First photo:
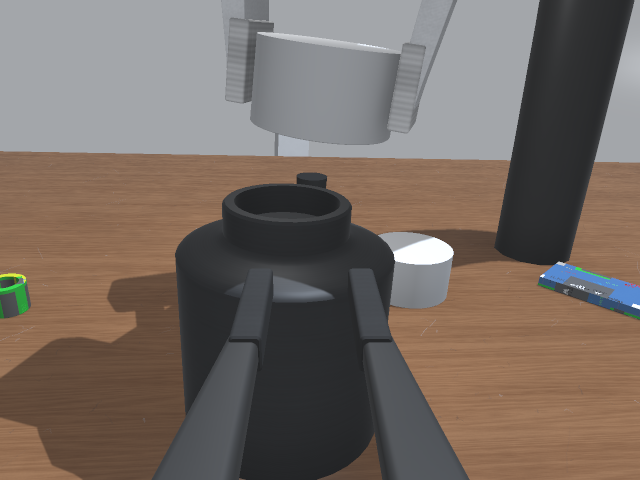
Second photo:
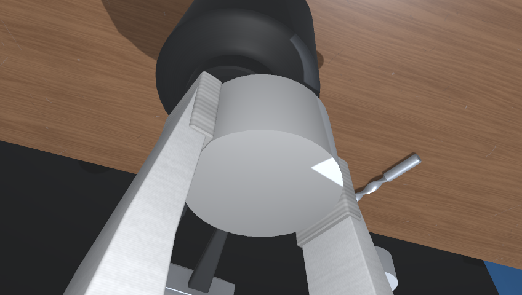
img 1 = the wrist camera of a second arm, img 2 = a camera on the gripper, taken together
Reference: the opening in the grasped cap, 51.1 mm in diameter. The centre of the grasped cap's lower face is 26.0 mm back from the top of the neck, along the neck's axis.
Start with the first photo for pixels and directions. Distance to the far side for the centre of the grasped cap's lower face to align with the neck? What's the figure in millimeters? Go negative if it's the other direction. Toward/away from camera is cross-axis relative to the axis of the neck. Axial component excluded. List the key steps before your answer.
The first photo: leading end at (320, 126), neck at (287, 200)
The second photo: leading end at (261, 133), neck at (232, 114)
Let g be the gap along the axis, d the offset away from the first photo's camera, and s the offset to the right in the first photo
s ≈ 11.5 mm
In the first photo it looks 29.0 mm out along the axis: 0.95 g + 0.31 d - 0.01 s = 29.0
In the second photo it looks 4.5 mm out along the axis: 0.57 g - 0.81 d + 0.11 s = 4.5
Solving: g = 26.0 mm, d = 14.3 mm
Answer: -14.3
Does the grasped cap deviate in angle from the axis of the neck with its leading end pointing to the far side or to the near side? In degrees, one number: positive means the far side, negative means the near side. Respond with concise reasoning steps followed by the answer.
If it were straight, the grasped cap would be seen about 80° from end-on
It's seen about 79° from end-on
Its back end leans 80 - 79 = 1° to the near side, so its leading end points to the far side
Answer: +1
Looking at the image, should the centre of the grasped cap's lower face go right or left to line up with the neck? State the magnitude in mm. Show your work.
Leading end at (320, 126), neck at (287, 200)
Gap along the axis ≈ 26.0 mm
Pushed straight on, it lands at (316, 190)
Its miss has a component of 29.0 px right
Scale that way ≈ 2.52 px/mm
Offset = 29.0 / 2.52 = 11.5 mm
Answer: Left, 11.5 mm
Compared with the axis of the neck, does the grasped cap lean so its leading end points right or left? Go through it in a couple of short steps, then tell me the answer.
Leading end at (320, 126)
30 mm back along its center line: (331, 45)
If it were straight, that would be at (324, 44)
The difference has a component of 6.9 px right
At about 2.72 px/mm, that's 6.9 / 2.72 = 2.5 mm
Its back end leans asin(2.5 / 30) = 5° that way, so its leading end points left
Answer: Left
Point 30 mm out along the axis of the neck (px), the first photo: (289, 121)
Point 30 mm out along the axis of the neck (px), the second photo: (222, 154)
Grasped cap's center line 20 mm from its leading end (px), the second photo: (261, 168)
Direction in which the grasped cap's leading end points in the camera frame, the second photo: [0.00, -0.68, 0.73]
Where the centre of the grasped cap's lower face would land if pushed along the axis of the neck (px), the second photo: (265, 99)
